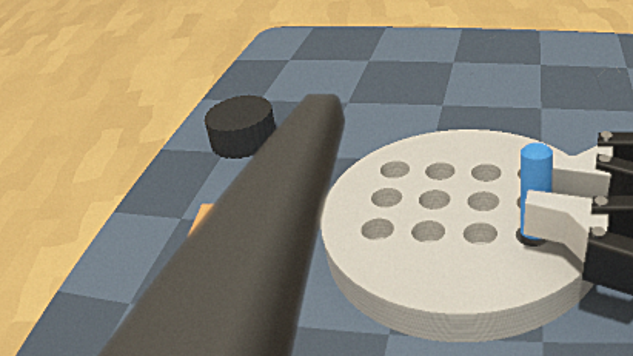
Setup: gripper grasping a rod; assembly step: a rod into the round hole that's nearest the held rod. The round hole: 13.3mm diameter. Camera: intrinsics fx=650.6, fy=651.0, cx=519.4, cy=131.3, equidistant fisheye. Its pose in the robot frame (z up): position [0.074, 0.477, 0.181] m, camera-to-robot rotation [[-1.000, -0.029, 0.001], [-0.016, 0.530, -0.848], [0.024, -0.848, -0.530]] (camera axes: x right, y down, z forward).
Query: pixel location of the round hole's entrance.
(532, 235)
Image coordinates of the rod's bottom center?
(535, 233)
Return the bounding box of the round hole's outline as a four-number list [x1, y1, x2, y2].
[515, 224, 549, 246]
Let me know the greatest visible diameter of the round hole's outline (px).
34
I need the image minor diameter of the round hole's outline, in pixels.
22
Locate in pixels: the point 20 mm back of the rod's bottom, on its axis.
(536, 189)
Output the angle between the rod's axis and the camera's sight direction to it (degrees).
56
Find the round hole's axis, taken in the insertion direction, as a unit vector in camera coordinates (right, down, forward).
[-0.02, 0.85, 0.53]
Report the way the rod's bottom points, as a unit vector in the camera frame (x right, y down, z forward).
[0.00, 0.90, 0.43]
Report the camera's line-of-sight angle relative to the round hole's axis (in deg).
49
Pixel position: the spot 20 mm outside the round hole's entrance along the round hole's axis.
(534, 194)
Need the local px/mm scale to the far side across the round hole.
1.7
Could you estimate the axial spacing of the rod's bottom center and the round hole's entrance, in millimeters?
1
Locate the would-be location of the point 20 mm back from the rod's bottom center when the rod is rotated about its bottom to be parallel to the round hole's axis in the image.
(537, 192)
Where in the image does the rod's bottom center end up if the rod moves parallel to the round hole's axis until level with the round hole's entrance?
(535, 235)
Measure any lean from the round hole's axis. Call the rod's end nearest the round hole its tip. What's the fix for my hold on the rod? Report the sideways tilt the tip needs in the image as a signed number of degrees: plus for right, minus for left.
-2°
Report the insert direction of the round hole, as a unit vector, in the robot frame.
[0.00, 0.00, -1.00]
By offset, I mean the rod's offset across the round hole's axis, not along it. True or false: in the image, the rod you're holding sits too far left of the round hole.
False
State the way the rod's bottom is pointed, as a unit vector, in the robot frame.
[-0.03, 0.12, -0.99]
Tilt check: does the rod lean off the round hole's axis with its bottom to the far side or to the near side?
near side
